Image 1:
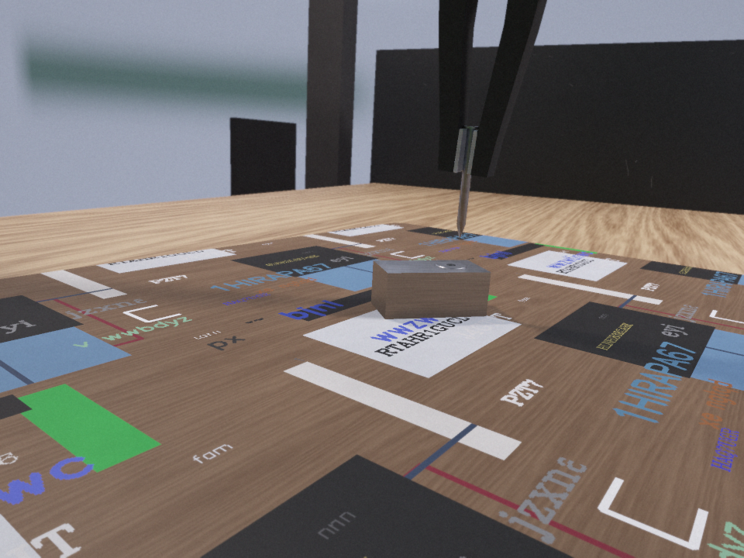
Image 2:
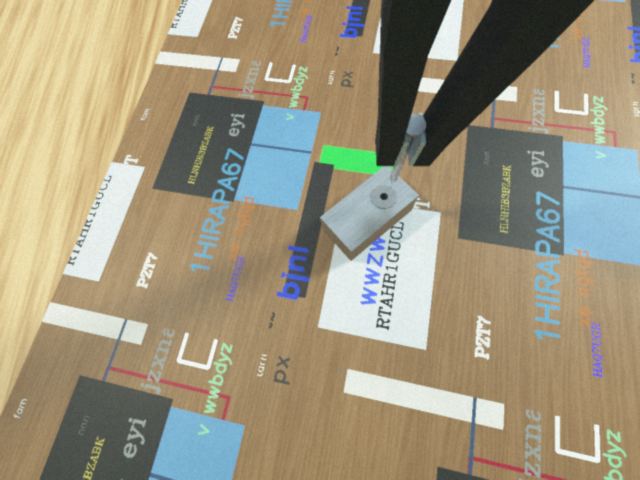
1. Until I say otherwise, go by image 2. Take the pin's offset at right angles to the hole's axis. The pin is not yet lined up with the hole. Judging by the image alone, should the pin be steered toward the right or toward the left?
Toward the left

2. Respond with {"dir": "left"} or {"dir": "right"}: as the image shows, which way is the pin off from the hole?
{"dir": "right"}

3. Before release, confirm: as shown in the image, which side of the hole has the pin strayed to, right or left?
Right

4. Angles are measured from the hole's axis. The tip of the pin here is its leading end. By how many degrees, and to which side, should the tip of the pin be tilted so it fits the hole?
3° to the right

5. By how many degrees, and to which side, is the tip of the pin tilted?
3° to the left

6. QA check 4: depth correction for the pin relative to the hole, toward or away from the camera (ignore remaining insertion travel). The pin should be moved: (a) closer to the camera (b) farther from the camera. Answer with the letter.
a

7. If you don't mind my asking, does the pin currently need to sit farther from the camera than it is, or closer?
closer

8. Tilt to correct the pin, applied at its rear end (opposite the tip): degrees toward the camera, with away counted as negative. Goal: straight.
-2°

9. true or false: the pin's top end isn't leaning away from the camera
true

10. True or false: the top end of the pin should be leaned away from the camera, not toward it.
True
